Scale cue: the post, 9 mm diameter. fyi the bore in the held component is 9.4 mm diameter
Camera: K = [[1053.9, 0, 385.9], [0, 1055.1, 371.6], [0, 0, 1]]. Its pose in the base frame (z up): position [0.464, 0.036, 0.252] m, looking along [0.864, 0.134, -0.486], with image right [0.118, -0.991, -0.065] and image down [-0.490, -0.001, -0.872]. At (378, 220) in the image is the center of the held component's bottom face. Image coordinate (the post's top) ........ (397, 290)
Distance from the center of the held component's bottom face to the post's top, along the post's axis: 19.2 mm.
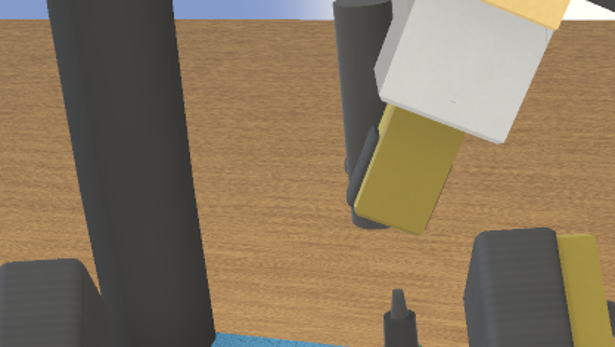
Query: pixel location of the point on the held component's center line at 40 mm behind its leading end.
(365, 47)
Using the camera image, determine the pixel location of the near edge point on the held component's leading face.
(379, 229)
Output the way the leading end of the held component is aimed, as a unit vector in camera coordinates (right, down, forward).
[0.07, 0.87, 0.49]
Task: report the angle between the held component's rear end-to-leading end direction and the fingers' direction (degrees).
25°
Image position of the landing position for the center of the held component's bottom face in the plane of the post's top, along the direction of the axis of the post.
(384, 293)
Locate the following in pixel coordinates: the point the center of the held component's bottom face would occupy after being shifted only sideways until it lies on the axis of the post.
(393, 217)
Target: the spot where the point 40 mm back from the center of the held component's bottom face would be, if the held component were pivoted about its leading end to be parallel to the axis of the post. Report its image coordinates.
(366, 47)
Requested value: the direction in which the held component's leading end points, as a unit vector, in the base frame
[0.00, 0.00, -1.00]
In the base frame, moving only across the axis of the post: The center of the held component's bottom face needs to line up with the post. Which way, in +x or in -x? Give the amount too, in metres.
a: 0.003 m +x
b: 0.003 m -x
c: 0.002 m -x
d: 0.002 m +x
d
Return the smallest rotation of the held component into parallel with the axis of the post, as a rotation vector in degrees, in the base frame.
[0, 0, 0]
